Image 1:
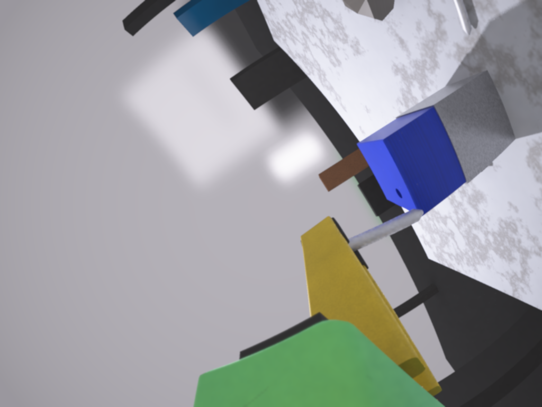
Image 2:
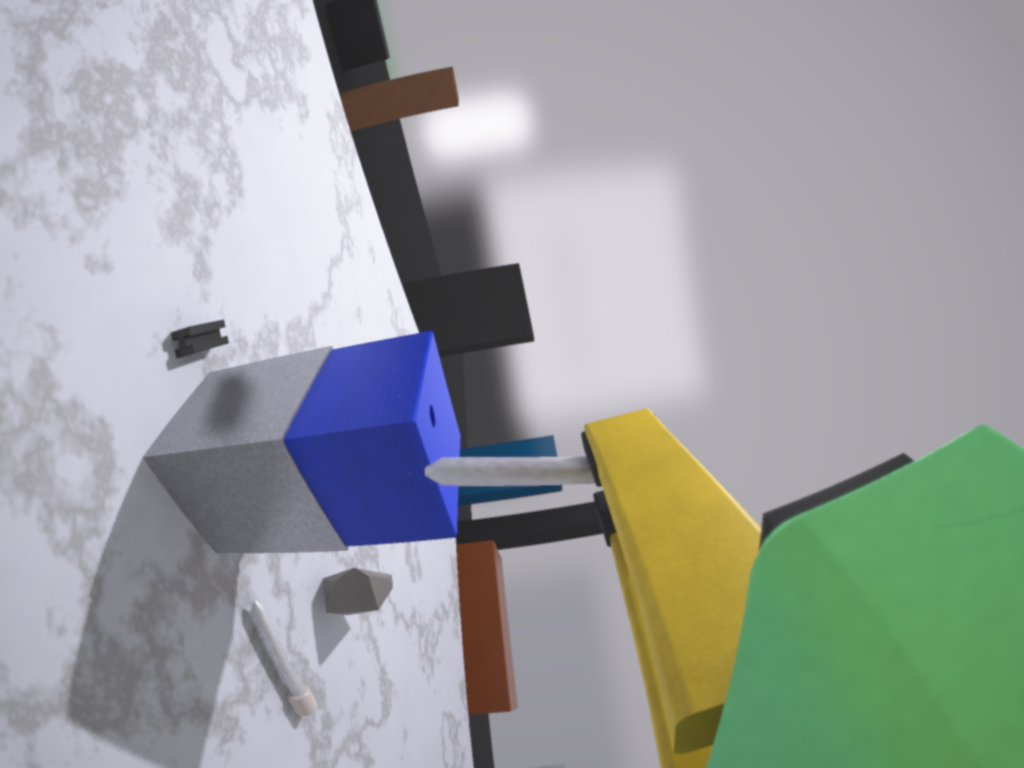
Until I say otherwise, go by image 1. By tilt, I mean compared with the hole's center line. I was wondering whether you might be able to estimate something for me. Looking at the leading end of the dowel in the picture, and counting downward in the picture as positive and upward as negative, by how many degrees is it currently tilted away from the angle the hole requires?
+8°
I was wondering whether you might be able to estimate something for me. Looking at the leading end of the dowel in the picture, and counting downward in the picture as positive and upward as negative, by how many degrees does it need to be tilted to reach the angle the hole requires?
-8°
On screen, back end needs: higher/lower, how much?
Lower, 8°
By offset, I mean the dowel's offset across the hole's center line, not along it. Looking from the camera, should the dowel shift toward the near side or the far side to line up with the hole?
Far side
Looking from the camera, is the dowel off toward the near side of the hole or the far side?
Near side
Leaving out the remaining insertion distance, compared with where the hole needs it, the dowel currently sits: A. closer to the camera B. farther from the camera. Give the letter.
A
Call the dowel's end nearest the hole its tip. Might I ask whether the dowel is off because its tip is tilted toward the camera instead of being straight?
No
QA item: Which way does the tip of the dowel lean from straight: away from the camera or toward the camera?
The tip leans 5° away from the camera.
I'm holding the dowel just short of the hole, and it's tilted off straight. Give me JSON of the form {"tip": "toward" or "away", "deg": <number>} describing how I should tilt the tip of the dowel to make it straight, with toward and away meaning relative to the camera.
{"tip": "toward", "deg": 5}
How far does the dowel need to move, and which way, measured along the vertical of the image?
20.8 mm toward the top
